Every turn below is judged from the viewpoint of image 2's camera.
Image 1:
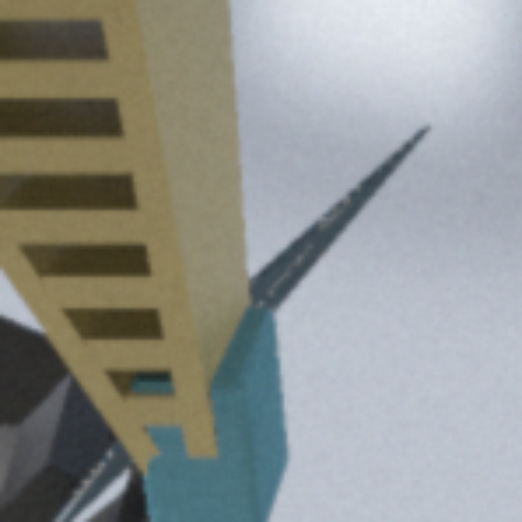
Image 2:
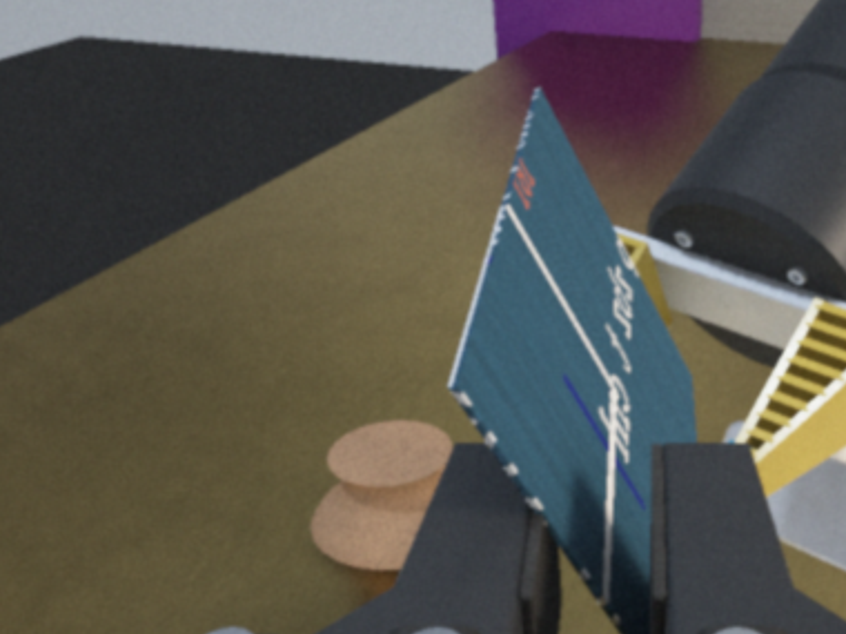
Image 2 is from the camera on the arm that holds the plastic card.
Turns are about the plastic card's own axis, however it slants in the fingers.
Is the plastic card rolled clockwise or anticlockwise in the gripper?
Anticlockwise

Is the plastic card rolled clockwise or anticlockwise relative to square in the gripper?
Anticlockwise
